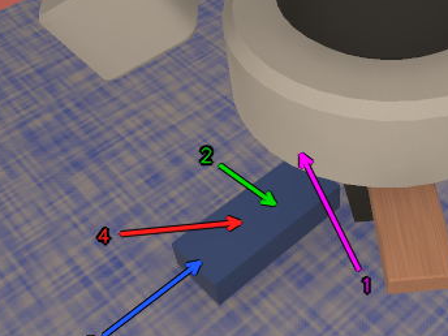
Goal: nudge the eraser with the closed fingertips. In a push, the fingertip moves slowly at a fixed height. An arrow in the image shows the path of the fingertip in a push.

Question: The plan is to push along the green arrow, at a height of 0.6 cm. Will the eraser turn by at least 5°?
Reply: Yes
